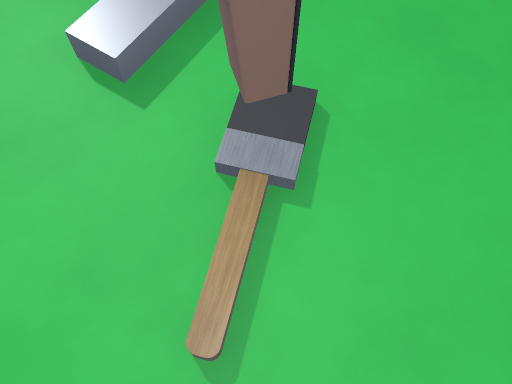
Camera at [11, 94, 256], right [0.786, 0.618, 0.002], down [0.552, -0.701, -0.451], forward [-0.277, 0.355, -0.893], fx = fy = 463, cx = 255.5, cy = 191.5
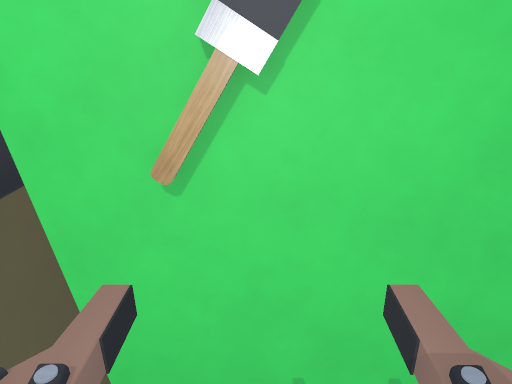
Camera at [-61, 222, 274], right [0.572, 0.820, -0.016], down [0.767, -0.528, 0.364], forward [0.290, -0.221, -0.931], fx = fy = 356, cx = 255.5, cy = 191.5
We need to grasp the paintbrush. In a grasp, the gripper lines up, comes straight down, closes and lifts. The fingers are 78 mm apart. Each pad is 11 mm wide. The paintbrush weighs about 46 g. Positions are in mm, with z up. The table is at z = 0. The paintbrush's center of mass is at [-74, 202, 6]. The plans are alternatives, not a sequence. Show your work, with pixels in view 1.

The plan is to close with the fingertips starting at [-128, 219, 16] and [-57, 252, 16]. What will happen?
Open fingertips: [205, 105] and [325, 127]
Their height above the table: 16 mm
Way in: clear.
Between the pads: nothing. They close 4 mm short of it.
Answer: The fingers miss it, and close on air.

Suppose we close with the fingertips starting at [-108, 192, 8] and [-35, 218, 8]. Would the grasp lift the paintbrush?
Open fingertips: [201, 156] and [322, 192]
Their height above the table: 8 mm
Way in: clear.
The fingers overlap it by 5 mm from their tips.
Width at the pads: 50 mm
Once gripped, the pads press on it head-on.
Weight: about 46 g
Center of mass: [254, 175], 3 mm horizontally from the middle of where it's gripped
The pads can hold that.
Answer: Yes

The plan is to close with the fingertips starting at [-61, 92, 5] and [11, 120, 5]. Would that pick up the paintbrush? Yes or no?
Open fingertips: [144, 333] and [287, 381]
Their height above the table: 5 mm
Way in: clear.
The fingers overlap it by 7 mm from their tips.
Width at the pads: 17 mm
Once gripped, the pads press on it head-on.
Weight: about 46 g
Center of mass: [254, 175], 107 mm horizontally from the middle of where it's gripped
The pads can hold that.
Answer: Yes

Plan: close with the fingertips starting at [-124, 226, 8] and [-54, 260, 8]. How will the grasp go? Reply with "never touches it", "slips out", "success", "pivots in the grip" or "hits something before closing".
Open fingertips: [217, 108] and [334, 129]
Their height above the table: 8 mm
Way in: clear.
The fingers overlap it by 4 mm from their tips.
Width at the pads: 50 mm
Once gripped, the pads press on it head-on.
Weight: about 46 g
Center of mass: [254, 175], 43 mm horizontally from the middle of where it's gripped
The pads can hold that.
Answer: success

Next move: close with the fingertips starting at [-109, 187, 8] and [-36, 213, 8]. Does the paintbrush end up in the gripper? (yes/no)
Open fingertips: [195, 160] and [316, 197]
Their height above the table: 8 mm
Way in: clear.
The fingers overlap it by 5 mm from their tips.
Width at the pads: 49 mm
Once gripped, the pads press on it head-on.
Weight: about 46 g
Center of mass: [254, 175], 3 mm horizontally from the middle of where it's gripped
The pads can hold that.
Answer: yes

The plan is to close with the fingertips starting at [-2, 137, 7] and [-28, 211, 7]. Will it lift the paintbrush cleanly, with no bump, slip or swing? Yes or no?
Open fingertips: [286, 336] and [325, 207]
Their height above the table: 7 mm
Way in: clear.
Between the pads: nothing. They close 26 mm to the side of it.
Answer: No

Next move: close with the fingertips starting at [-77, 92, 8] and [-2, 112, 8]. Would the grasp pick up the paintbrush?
Open fingertips: [121, 314] and [257, 376]
Their height above the table: 8 mm
Way in: clear.
The fingers overlap it by 4 mm from their tips.
Width at the pads: 17 mm
Once gripped, the pads press on it head-on.
Weight: about 46 g
Center of mass: [254, 175], 106 mm horizontally from the middle of where it's gripped
The pads can hold that.
Answer: Yes.
